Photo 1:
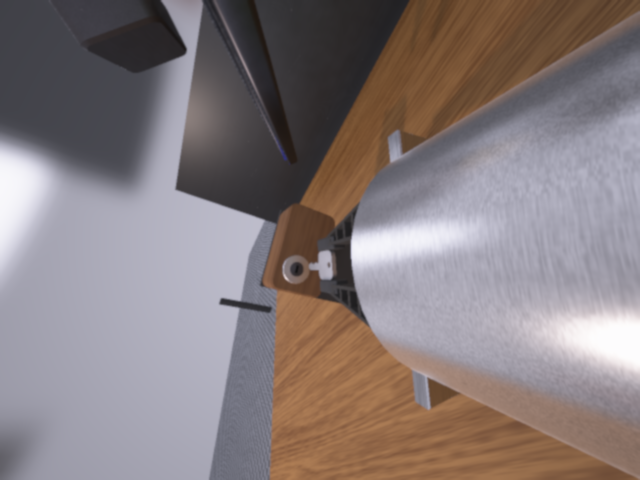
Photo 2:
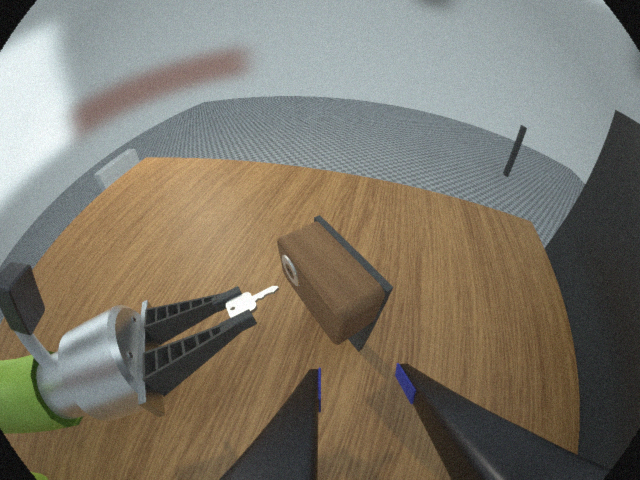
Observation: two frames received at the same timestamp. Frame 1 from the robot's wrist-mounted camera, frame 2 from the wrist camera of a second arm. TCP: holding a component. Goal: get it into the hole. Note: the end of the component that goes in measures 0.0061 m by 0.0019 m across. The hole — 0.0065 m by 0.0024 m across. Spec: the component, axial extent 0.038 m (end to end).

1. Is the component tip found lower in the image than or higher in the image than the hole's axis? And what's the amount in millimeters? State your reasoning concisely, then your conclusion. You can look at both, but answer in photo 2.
Tip at x=278, y=287, hole at x=289, y=271
Gap along the axis ≈ 11.9 mm
Pushed straight in, it lands at x=293, y=279
Its miss has a component of 9.2 px down in the image
Scale that way ≈ 1.45 px/mm
Offset = 9.2 / 1.45 = 6.3 mm
=> Lower, 6.3 mm

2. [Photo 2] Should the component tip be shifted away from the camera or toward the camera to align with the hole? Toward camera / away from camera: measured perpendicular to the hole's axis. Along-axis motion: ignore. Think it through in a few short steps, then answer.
Photo 2: tip at x=278, y=287, hole at x=289, y=271
Photo 1: tip at x=309, y=266, hole at x=296, y=269
Let g be the gap along the axis, d the offset away from photo 2's camera, and s the offset downward in photo 2
s ≈ 6.3 mm
In photo 2 it looks 12.2 mm out along the axis: 0.98 g + 0.22 d = 12.2
In photo 1 it looks -2.0 mm across the axis (down is positive): 0.76 d - 0.65 s = -2.0
Solving: g = 11.8 mm, d = 2.8 mm
=> Toward
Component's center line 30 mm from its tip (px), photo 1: x=327, y=265
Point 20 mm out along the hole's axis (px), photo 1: x=306, y=268
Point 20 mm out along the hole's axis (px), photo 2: x=263, y=284
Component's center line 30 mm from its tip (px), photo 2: x=239, y=307
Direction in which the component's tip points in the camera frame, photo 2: [0.83, -0.40, 0.39]
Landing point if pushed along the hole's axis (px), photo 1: x=304, y=266

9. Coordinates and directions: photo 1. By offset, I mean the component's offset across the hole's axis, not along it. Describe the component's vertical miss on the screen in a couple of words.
Too far up

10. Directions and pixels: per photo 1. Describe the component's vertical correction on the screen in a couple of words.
Move it down
